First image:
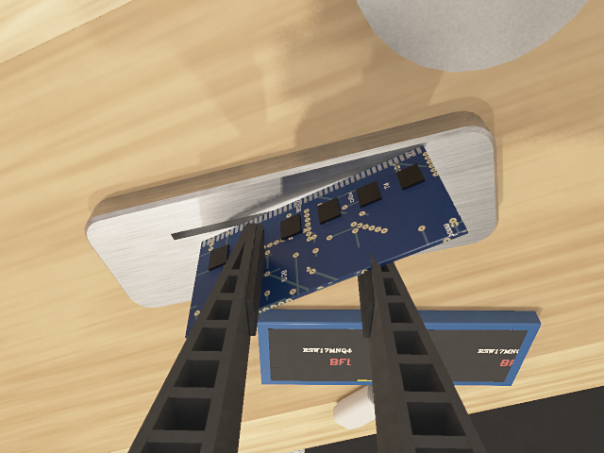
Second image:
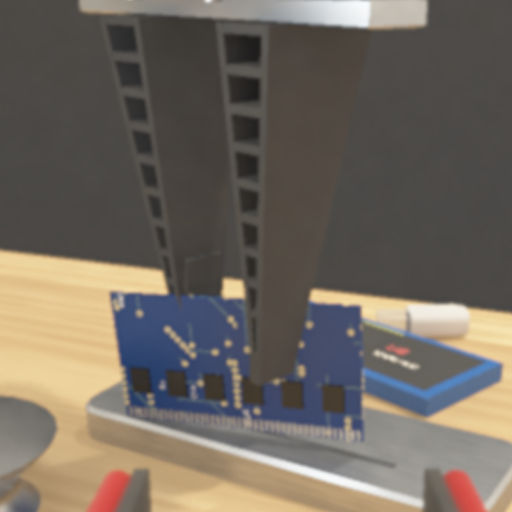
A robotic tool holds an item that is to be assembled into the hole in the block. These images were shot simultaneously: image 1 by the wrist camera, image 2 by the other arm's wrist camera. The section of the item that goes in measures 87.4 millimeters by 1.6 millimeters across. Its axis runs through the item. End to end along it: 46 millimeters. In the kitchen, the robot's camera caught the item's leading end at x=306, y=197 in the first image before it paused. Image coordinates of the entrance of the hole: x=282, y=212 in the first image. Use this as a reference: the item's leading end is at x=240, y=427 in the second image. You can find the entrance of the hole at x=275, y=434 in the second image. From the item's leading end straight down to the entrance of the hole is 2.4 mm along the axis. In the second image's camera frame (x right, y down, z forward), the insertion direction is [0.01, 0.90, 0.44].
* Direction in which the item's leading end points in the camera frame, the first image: [-0.05, -0.61, 0.79]
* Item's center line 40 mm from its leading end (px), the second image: x=230, y=315
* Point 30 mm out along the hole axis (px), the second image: x=274, y=353
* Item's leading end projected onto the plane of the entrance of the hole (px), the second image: x=240, y=433
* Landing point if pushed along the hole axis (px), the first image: x=306, y=193
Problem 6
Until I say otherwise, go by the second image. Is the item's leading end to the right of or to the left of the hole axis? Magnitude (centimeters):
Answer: Left, 1.2 cm
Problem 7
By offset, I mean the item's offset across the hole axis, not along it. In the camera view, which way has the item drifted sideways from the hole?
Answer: To the left
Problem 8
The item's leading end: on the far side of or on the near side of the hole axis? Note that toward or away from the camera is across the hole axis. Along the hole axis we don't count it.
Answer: Far side
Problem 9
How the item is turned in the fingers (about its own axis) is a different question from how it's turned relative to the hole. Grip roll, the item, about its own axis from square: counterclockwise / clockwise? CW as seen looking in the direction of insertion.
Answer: Counterclockwise
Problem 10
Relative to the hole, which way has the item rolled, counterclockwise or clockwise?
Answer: Counterclockwise
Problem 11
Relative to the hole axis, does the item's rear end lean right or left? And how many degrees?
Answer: Left, 2.5°
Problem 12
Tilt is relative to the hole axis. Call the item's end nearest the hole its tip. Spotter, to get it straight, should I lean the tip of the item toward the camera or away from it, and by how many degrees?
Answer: Away from the camera, 1.7°
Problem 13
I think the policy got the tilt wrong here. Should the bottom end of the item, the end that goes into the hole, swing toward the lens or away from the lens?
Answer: away
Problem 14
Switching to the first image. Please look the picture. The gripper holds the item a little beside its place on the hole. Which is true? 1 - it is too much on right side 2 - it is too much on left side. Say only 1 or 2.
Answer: 1
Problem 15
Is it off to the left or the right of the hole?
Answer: right
